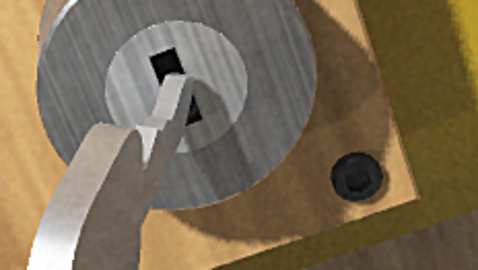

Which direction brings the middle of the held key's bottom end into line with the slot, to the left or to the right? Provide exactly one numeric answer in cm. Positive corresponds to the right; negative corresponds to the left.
-0.07
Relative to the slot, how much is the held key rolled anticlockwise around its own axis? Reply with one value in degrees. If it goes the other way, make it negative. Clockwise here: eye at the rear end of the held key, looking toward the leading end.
-23
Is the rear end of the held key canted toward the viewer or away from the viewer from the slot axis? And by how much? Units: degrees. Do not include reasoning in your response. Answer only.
away, 5°
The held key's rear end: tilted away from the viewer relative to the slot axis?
yes
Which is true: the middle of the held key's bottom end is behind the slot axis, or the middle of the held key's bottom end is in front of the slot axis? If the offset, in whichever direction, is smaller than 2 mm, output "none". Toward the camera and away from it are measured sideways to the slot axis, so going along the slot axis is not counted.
none
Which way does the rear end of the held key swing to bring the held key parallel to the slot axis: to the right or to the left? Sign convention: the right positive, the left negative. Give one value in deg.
19
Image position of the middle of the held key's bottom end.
(183, 84)
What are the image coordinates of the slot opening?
(176, 88)
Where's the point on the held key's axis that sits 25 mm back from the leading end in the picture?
(105, 246)
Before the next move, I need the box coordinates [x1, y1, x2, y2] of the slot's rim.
[148, 46, 202, 128]
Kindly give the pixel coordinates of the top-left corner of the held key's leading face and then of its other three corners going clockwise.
(173, 72), (193, 75), (192, 95), (172, 92)
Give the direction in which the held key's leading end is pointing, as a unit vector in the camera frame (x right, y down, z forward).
[0.33, -0.58, 0.74]
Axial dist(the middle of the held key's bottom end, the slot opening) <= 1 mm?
yes
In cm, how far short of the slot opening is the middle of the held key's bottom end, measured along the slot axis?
0.06 cm
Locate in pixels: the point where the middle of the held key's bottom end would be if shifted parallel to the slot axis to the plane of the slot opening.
(182, 81)
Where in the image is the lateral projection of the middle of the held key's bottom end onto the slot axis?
(176, 91)
